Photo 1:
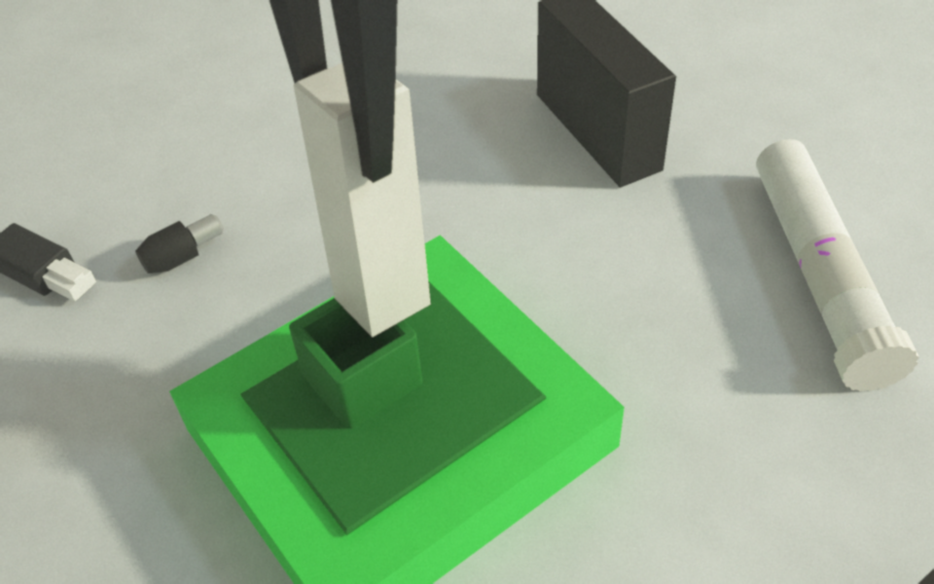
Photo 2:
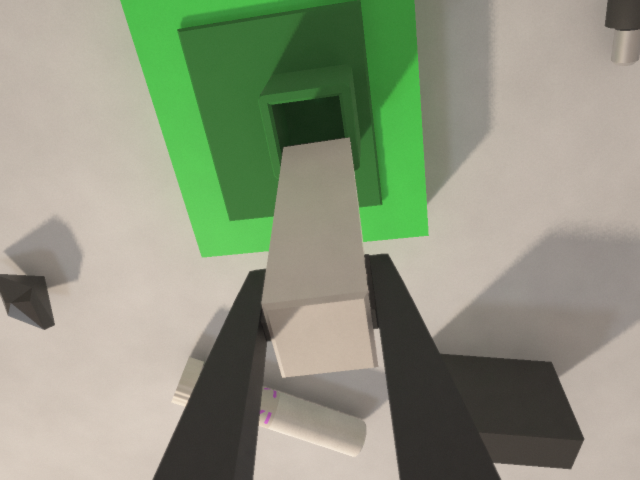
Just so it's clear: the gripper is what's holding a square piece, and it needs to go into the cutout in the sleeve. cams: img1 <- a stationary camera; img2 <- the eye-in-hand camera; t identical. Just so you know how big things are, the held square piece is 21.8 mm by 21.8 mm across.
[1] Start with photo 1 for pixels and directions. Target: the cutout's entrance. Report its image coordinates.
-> (351, 329)
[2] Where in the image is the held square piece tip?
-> (382, 303)
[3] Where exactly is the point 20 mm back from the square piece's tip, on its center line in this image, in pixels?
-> (375, 256)
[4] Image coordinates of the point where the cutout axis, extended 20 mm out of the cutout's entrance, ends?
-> (342, 287)
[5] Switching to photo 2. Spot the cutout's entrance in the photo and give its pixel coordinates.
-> (310, 134)
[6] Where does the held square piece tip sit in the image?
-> (321, 171)
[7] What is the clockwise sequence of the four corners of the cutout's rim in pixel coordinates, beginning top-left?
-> (270, 105), (339, 96), (347, 161), (283, 168)
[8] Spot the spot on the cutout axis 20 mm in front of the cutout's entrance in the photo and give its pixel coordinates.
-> (304, 157)
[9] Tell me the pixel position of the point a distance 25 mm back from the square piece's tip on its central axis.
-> (321, 208)
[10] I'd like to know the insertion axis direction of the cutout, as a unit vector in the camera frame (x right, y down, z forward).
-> [0.07, -0.51, 0.85]
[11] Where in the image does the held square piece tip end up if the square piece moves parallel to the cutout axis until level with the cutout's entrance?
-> (321, 169)
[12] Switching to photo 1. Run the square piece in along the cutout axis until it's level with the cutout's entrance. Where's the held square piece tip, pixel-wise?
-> (382, 305)
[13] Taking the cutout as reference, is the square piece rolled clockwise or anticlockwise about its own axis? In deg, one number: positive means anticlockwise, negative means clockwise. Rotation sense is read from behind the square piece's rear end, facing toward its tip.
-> 0
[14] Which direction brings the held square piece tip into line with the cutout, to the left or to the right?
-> left
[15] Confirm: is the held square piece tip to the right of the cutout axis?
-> yes
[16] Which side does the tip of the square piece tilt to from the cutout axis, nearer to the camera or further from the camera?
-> nearer
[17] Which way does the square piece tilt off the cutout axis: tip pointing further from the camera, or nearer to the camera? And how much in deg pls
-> 4 deg nearer
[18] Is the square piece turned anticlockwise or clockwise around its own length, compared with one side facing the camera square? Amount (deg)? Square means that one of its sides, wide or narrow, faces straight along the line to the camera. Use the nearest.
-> 28 deg anticlockwise
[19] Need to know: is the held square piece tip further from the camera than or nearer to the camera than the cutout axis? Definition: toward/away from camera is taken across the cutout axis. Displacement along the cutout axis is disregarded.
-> further
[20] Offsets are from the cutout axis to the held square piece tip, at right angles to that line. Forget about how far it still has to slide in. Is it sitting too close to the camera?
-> No
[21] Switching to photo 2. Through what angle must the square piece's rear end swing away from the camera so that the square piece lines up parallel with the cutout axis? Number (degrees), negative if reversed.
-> -1
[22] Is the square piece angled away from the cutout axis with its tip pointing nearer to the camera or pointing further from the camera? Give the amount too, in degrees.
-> 1 deg nearer
